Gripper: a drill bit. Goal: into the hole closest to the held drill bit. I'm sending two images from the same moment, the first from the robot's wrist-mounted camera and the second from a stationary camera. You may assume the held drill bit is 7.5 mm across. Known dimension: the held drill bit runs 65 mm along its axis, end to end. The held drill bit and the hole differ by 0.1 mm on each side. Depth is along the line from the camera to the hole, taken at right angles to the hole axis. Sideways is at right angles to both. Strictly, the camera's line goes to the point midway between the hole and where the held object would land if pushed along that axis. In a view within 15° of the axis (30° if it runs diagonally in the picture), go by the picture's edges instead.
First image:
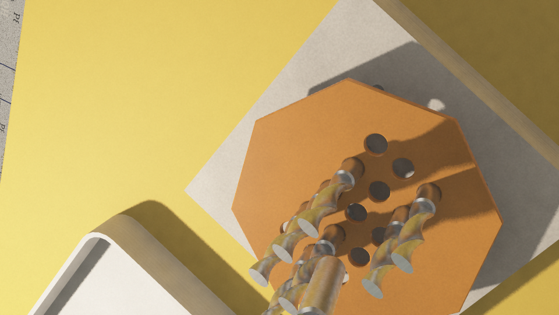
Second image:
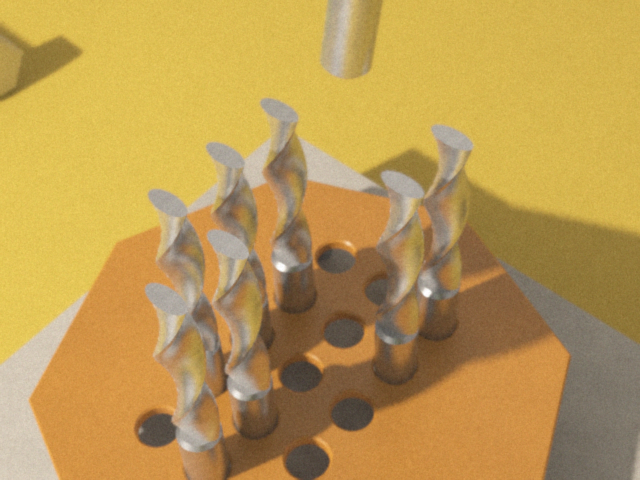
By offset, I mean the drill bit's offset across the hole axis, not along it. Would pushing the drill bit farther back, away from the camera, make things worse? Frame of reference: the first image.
No
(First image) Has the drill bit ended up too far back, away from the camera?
No
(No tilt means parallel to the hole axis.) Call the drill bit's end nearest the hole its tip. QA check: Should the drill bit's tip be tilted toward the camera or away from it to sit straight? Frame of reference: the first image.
The tip should be tilted 8.8° toward the camera.
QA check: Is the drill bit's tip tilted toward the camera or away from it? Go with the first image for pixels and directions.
The tip is tilted 8.8° away from the camera.
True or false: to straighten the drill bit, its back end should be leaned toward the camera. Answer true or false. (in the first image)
false
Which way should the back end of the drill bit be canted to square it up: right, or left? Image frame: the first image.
It should be canted left.
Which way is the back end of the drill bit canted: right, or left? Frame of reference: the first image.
It's canted right.
